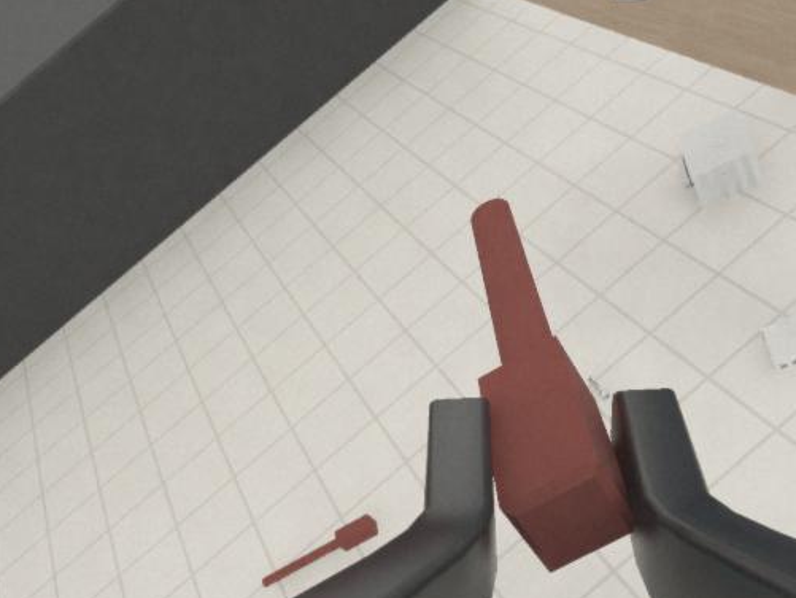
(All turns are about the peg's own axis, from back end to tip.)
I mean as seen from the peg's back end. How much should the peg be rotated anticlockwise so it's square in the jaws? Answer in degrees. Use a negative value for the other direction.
-28
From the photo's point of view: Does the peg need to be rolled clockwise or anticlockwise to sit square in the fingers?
Clockwise
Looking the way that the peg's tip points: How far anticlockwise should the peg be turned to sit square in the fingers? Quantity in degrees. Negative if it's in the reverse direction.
-28
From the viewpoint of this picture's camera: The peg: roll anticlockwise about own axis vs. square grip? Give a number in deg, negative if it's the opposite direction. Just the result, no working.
28
